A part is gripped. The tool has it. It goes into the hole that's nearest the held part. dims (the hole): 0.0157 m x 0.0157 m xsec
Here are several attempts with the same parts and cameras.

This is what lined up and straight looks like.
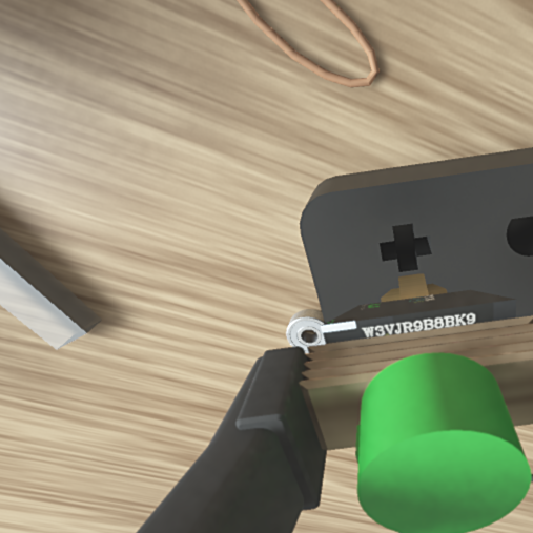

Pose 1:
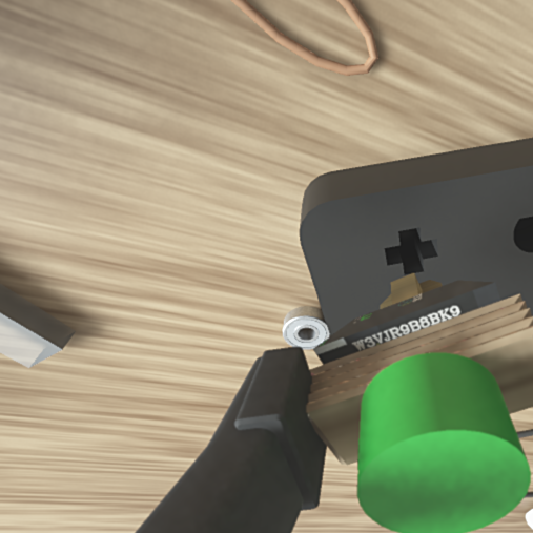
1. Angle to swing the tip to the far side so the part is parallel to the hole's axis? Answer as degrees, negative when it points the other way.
-10
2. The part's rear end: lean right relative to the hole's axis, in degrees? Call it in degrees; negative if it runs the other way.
-3
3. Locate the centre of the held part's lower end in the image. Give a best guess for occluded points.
(412, 293)
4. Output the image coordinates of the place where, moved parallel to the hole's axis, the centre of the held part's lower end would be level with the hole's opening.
(399, 246)
